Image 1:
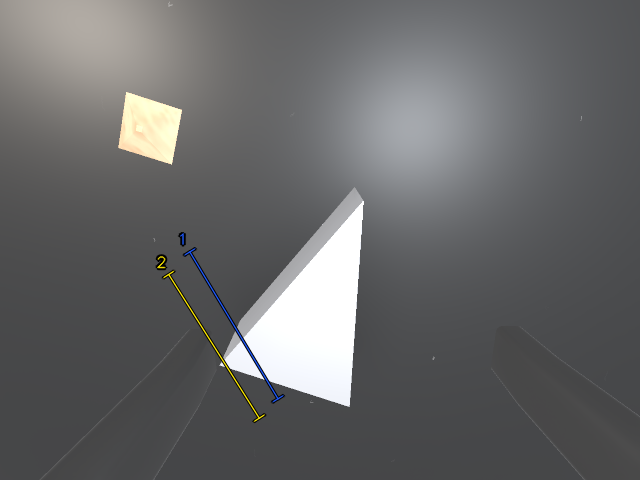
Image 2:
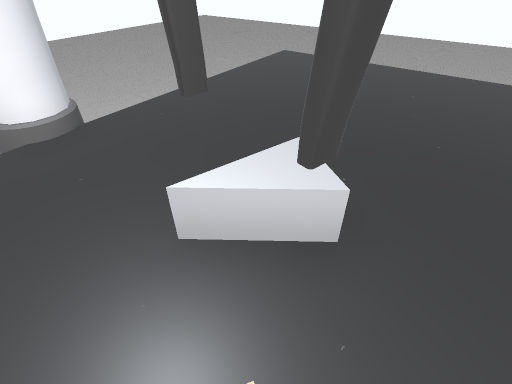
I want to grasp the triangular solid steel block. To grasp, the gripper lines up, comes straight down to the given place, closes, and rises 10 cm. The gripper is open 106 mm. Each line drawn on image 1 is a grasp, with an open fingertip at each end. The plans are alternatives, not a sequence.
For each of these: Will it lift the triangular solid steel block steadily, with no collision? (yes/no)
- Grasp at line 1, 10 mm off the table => no
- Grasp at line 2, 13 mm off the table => no
